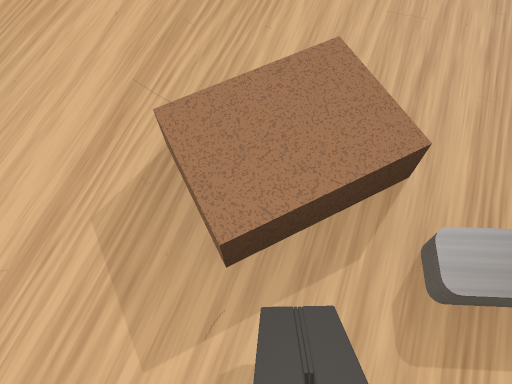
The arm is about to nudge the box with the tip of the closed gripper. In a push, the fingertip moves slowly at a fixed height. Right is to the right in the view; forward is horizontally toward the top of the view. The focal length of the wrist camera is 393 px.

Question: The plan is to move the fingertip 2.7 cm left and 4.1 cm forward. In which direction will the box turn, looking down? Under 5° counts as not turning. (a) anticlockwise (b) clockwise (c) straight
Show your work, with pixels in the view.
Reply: The push goes from (297, 320) to (210, 192).
In the view, it goes mostly up.
The center of mass is at (286, 144). Projected to the push's height, it's at (285, 148).
The push's line passes left of the center of mass.
Pushing up, left of the center of mass, turns it clockwise.
Answer: b
